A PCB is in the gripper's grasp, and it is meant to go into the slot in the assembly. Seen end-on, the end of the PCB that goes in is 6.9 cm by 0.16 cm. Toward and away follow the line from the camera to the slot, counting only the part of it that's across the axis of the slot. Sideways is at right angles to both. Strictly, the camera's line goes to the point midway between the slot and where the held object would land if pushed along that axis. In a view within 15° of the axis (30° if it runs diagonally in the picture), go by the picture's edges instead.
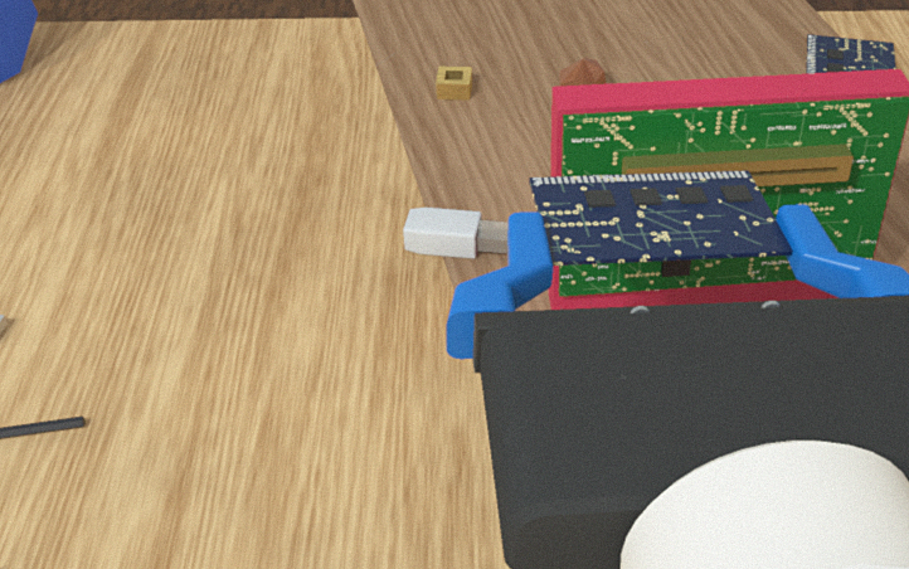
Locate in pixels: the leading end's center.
(640, 176)
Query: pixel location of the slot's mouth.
(739, 175)
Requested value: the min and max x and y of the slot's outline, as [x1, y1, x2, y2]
[641, 166, 836, 183]
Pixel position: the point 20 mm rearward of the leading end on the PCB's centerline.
(655, 211)
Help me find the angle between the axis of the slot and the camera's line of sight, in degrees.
39 degrees
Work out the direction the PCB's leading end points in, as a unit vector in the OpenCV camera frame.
[-0.16, -0.58, 0.80]
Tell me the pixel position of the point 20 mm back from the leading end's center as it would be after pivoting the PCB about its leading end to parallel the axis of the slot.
(652, 215)
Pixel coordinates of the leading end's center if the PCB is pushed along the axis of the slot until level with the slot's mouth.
(626, 131)
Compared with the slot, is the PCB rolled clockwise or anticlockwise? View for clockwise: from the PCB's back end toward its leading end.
clockwise
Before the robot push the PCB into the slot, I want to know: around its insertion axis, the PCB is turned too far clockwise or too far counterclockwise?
Too far clockwise
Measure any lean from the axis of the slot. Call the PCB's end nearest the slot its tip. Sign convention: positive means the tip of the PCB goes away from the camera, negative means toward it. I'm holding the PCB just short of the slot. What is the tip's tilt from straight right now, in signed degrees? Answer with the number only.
3
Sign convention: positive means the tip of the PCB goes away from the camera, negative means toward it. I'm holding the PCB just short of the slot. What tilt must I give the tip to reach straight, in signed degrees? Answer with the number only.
-3
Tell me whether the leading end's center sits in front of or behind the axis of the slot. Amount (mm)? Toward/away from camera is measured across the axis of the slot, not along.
in front, 33.0 mm
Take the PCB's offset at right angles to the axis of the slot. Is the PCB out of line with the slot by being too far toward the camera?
Yes
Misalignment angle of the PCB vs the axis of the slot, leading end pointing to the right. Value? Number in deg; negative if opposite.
-3
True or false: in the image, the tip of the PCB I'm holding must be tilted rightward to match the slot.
True
